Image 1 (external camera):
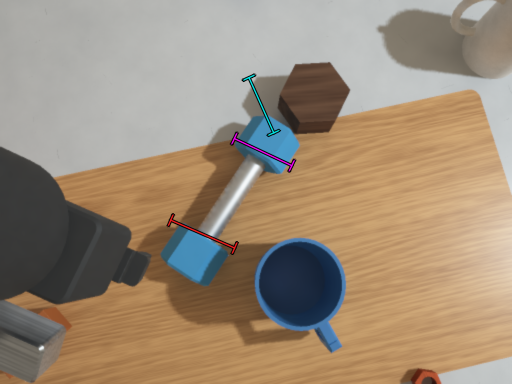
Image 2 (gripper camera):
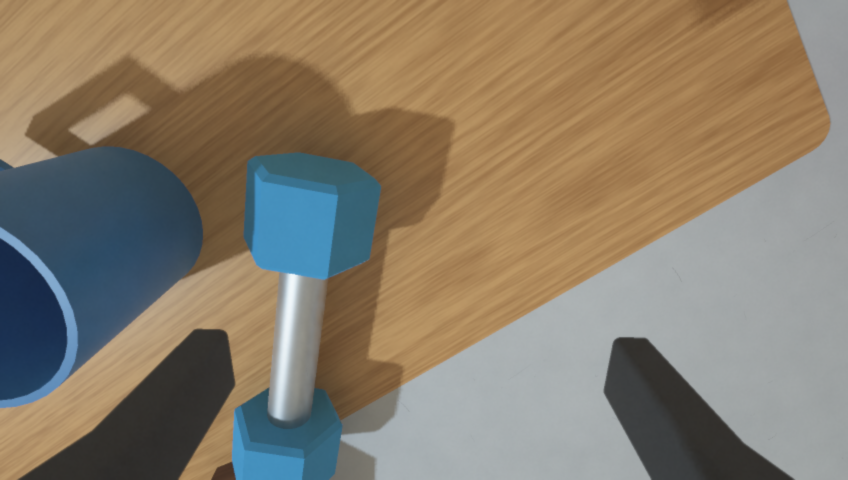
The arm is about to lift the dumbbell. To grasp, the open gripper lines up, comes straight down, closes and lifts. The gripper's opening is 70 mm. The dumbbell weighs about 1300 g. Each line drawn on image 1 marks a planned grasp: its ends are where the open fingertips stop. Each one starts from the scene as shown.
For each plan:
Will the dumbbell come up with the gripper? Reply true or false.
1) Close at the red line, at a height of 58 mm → false
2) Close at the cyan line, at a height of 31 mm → false
